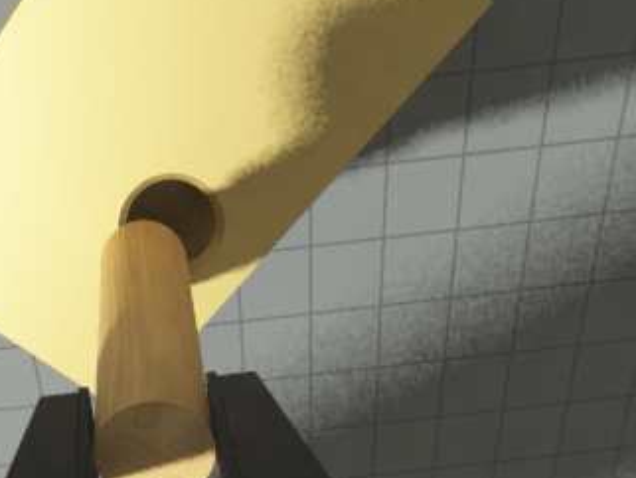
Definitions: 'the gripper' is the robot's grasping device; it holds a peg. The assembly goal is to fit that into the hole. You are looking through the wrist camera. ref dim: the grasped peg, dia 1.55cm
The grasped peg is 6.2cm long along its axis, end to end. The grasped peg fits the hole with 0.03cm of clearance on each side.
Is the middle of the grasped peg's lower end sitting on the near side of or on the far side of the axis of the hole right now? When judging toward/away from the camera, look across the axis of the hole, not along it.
far side
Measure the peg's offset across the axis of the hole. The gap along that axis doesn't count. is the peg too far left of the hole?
yes
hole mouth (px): (171, 226)
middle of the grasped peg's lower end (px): (143, 262)
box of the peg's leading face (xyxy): [101, 220, 186, 301]
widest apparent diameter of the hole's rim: 90 px
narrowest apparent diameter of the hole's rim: 87 px
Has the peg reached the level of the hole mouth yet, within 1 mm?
yes
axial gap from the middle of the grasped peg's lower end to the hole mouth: 0.2 mm
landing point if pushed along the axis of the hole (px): (143, 261)
